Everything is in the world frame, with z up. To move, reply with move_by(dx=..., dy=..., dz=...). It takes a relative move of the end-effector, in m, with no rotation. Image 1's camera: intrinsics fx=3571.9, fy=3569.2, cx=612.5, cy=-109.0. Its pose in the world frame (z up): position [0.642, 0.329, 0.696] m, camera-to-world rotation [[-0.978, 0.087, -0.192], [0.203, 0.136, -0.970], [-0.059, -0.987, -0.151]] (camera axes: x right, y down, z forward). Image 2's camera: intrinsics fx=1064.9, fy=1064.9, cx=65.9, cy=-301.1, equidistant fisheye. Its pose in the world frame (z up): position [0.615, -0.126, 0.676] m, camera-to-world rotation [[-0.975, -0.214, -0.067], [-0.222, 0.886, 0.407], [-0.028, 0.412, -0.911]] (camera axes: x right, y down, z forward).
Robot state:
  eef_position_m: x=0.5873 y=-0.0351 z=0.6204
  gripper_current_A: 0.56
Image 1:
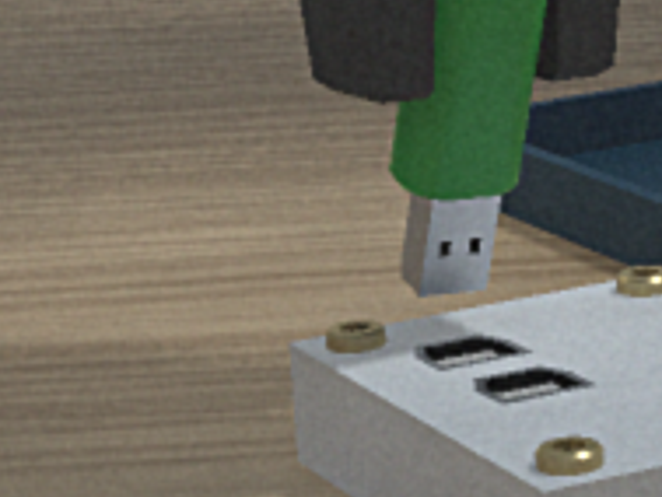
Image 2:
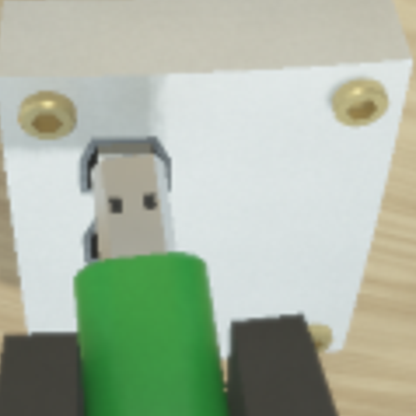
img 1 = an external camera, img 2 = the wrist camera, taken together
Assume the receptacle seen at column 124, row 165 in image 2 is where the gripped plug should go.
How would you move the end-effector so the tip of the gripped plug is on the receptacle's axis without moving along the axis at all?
move_by(dx=-0.0015, dy=0.0068, dz=0.0000)
